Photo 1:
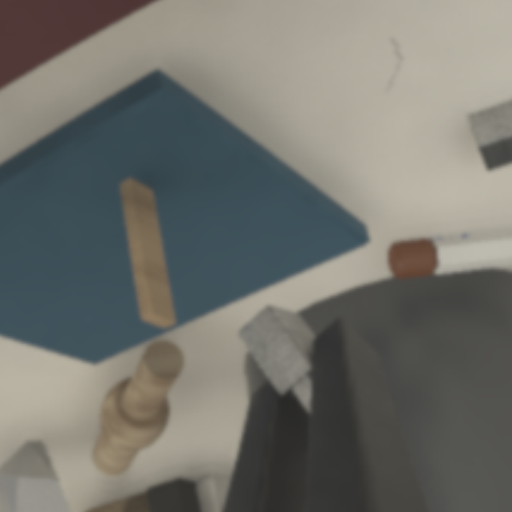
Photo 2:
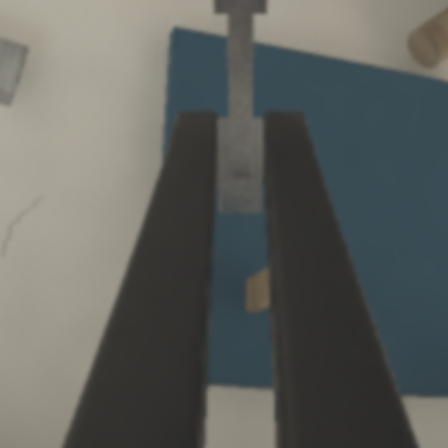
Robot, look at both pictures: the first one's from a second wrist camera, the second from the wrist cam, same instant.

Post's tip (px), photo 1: (158, 321)
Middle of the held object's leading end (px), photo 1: (268, 322)
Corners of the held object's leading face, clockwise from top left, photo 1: (236, 332), (268, 303), (298, 312), (267, 340)
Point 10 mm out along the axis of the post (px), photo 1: (170, 386)
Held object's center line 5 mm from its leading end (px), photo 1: (286, 348)
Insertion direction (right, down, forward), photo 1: [-0.22, -0.92, 0.31]
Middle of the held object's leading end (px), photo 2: (240, 184)
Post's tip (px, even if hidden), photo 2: (303, 266)
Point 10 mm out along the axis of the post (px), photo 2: (330, 250)
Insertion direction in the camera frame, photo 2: [-0.34, 0.36, 0.87]
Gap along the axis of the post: 1.8 mm
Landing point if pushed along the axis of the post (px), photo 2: (236, 188)
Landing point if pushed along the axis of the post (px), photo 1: (265, 311)
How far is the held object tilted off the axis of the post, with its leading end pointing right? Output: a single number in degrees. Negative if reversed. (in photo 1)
-21
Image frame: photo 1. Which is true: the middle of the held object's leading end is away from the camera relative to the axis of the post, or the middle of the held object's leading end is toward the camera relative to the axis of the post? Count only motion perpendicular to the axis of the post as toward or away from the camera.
Away
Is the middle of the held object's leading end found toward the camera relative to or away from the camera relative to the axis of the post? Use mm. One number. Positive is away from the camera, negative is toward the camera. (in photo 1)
+4.4
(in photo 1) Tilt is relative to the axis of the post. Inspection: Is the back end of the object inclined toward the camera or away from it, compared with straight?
The back end is inclined 4° toward the camera.
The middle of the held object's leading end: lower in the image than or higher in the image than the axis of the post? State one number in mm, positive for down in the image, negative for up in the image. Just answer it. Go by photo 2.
-11.8
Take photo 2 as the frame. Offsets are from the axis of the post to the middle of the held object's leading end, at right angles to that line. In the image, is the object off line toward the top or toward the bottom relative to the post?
Toward the top
